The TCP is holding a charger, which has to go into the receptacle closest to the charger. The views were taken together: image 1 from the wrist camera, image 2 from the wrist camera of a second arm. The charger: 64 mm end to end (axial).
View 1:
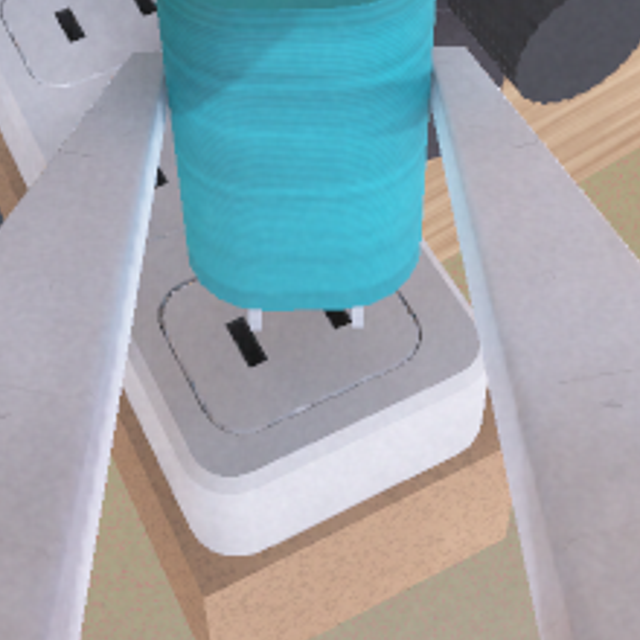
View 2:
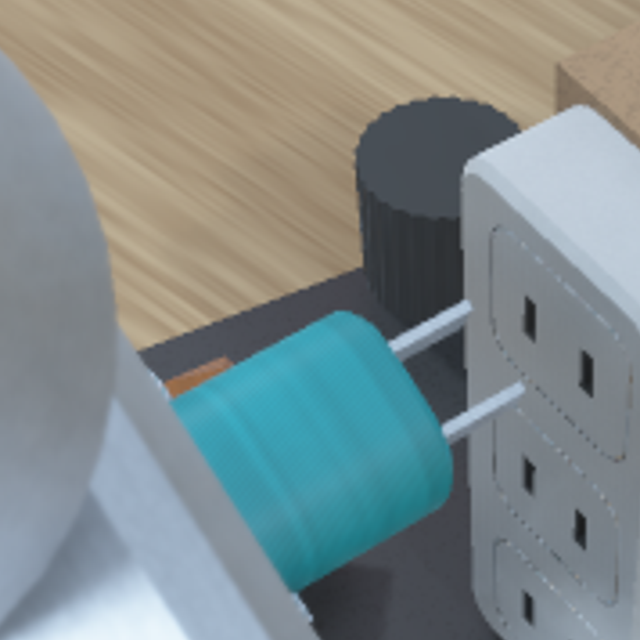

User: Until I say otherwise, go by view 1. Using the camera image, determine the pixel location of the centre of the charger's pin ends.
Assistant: (306,309)
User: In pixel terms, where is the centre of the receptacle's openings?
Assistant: (288,322)
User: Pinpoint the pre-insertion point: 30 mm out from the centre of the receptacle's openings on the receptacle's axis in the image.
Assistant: (283,185)
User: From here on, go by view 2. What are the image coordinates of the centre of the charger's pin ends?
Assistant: (492,353)
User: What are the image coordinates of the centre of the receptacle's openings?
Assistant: (558,346)
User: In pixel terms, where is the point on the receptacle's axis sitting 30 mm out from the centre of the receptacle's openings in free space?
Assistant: (378,445)
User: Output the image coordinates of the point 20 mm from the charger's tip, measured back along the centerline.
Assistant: (368,422)
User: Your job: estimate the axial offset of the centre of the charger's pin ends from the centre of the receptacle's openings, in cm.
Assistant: 1.1
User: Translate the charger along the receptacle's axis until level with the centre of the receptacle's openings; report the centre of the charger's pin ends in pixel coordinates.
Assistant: (559,316)
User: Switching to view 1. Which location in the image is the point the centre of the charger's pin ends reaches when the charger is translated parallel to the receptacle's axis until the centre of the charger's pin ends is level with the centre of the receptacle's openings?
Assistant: (307,356)
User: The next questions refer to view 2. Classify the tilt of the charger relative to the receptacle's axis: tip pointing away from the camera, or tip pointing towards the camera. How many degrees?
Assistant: 1° towards
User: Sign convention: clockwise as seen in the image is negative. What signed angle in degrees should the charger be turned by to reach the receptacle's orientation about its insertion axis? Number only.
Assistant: 26
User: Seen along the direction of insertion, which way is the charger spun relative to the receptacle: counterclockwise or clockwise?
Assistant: It's spun clockwise.
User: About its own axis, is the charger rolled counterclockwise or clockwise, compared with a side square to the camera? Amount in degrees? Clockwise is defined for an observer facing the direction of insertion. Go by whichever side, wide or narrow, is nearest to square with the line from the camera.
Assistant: 11° counterclockwise
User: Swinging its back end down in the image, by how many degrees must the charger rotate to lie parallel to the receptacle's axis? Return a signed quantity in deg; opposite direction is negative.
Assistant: -1
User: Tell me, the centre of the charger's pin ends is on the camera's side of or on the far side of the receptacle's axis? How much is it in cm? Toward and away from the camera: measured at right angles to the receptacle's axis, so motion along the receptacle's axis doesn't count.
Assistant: 0.5 cm to the camera's side
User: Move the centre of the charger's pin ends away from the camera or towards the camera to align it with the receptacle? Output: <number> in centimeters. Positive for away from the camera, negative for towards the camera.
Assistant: 0.5
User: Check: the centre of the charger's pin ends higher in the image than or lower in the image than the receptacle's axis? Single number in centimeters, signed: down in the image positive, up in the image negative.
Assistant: -0.3
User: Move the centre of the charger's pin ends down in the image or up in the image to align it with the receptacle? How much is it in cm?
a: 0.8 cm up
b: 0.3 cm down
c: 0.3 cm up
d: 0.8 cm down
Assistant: b
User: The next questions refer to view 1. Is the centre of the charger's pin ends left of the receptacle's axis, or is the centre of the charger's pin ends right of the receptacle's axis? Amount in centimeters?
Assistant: 0.2 cm right
